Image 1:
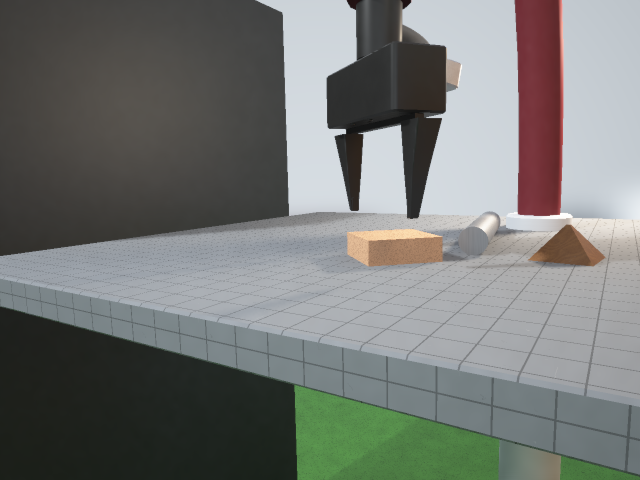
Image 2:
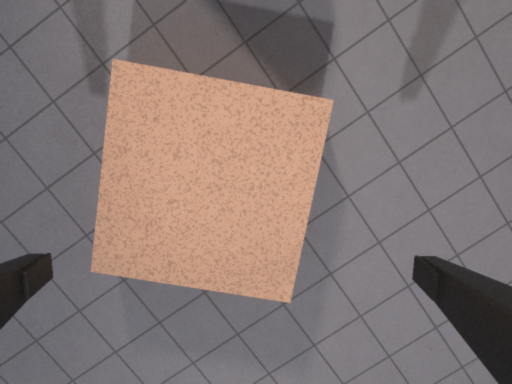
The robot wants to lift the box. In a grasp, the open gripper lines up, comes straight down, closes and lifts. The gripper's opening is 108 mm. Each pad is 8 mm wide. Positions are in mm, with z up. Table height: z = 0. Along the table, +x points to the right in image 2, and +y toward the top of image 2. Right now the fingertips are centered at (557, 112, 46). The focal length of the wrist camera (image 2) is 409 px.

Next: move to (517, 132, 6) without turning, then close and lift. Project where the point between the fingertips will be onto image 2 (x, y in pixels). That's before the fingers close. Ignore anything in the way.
(133, 177)

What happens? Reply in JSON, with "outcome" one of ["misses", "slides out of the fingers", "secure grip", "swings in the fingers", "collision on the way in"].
{"outcome": "collision on the way in"}
